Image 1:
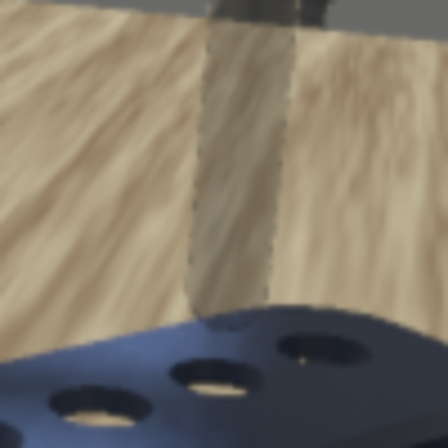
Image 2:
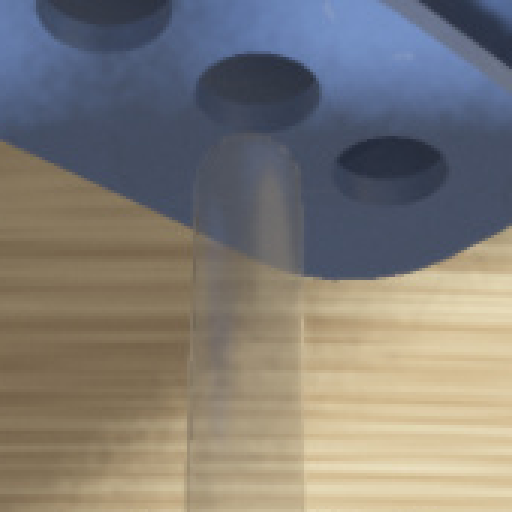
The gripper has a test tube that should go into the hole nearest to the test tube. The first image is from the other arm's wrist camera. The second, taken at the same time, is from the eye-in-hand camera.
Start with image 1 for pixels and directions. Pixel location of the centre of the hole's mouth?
(218, 376)
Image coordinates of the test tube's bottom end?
(223, 329)
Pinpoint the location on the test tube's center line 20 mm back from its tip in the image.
(242, 129)
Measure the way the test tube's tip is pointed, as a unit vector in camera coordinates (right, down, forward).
[-0.07, 0.89, 0.45]
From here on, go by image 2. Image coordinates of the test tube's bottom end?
(248, 145)
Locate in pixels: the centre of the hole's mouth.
(257, 94)
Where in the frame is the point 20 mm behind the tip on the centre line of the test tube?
(246, 363)
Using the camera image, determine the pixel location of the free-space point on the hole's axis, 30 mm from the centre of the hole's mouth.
(259, 421)
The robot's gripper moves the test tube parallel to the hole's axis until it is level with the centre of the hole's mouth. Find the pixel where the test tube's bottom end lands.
(248, 95)
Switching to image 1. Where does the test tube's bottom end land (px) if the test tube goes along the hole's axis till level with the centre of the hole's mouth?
(218, 378)
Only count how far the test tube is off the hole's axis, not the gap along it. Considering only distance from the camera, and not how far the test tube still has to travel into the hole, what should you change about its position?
Move it farther from the camera
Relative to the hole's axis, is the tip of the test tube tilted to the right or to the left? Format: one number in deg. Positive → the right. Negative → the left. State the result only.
0
